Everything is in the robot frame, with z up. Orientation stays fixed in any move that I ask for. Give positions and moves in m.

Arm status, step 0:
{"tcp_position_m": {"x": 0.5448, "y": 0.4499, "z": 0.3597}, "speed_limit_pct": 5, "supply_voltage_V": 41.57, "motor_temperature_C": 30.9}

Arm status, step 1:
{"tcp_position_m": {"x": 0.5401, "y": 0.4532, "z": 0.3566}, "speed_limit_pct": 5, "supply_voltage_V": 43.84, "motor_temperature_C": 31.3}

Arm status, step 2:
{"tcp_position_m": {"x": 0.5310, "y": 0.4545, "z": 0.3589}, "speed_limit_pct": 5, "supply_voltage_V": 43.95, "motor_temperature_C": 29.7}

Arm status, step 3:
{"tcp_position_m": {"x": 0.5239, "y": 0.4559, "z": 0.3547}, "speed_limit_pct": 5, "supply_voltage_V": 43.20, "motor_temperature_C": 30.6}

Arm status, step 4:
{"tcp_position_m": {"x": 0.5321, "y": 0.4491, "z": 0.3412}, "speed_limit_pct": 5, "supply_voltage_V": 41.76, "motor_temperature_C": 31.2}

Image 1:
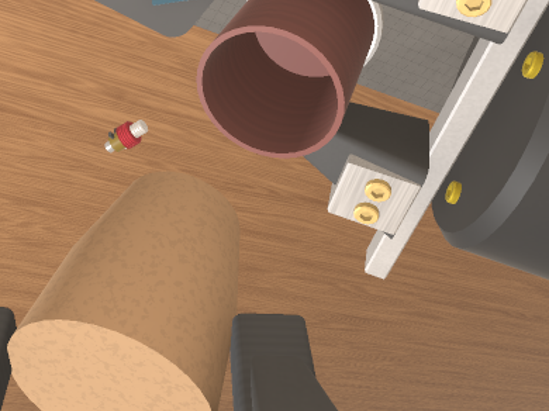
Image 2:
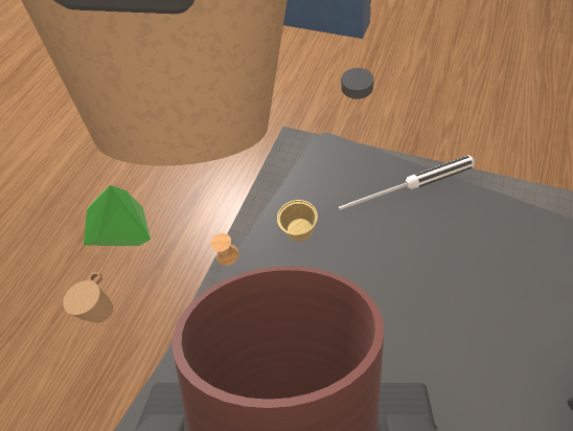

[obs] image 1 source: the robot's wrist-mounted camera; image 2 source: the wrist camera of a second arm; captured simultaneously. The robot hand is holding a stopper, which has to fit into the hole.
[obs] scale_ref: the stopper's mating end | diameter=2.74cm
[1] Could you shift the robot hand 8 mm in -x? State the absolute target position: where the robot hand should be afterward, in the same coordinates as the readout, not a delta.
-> {"x": 0.5241, "y": 0.4491, "z": 0.3412}

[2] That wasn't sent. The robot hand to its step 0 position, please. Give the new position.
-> {"x": 0.5448, "y": 0.4499, "z": 0.3597}
